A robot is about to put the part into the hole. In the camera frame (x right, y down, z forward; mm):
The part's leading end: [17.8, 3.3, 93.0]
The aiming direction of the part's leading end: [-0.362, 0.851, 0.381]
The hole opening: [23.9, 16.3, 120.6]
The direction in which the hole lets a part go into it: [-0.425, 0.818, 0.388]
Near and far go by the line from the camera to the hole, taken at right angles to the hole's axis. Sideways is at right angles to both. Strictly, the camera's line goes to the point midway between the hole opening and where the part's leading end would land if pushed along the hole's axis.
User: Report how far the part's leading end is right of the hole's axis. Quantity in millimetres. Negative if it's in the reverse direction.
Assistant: -6.2
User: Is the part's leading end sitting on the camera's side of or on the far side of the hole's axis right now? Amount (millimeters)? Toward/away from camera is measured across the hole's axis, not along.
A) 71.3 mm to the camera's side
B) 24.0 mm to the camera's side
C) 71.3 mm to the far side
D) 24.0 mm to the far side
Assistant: B
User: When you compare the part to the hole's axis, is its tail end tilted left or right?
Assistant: Left
